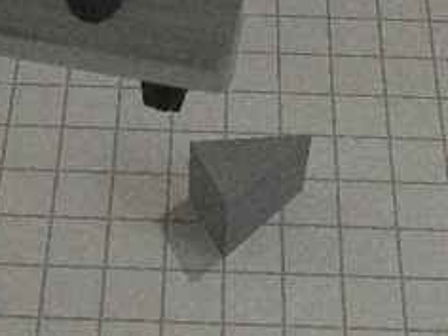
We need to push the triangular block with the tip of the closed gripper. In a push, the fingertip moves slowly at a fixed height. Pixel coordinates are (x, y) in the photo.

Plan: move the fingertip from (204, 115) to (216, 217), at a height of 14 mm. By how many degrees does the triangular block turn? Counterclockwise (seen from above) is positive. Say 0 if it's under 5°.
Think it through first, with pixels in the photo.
In the photo, it goes mostly down.
The center of mass is at (240, 188). Projected to the push's height, it's at (239, 198).
The push's line passes left of the center of mass.
Pushing down, left of the center of mass, turns it counterclockwise.
Answer: 56
